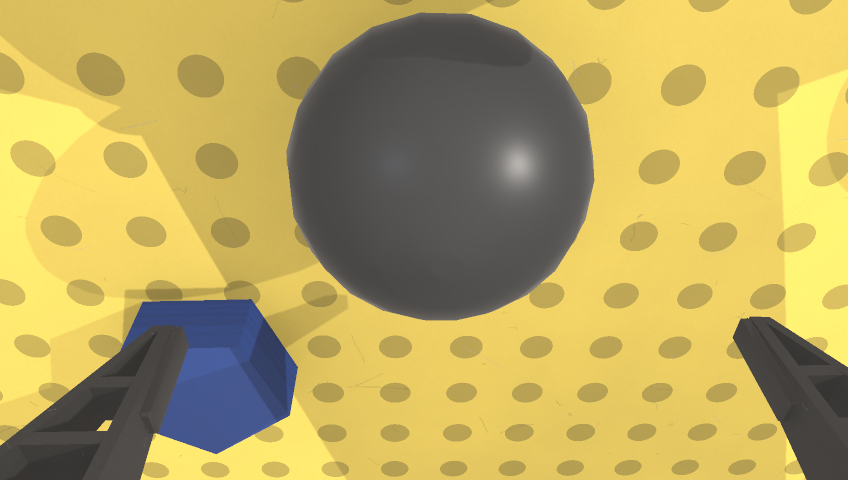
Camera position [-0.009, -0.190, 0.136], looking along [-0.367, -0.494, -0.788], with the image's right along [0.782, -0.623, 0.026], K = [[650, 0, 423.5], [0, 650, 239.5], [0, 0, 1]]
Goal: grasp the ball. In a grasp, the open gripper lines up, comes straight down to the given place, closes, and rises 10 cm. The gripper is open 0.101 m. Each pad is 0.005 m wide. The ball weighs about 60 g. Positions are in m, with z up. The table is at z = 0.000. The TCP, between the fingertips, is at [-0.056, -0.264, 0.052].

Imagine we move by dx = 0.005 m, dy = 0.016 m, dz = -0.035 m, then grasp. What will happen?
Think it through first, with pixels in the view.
Open fingertips: [186, 162] and [663, 158]
Their height above the table: 0.017 m
Way in: clear.
The fingers overlap it by 0.041 m from their tips.
Width at the pads: 0.057 m
Once gripped, the pads press on it head-on.
Weight: about 60 g
Center of mass: [439, 170], 0.005 m horizontally from the middle of where it's gripped
The pads can hold that.
Answer: It's held firmly, and lifts cleanly.

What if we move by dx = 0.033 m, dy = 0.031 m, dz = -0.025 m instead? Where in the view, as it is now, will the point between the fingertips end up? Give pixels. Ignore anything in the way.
[498, 39]

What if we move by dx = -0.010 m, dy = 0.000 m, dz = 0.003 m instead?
[422, 366]
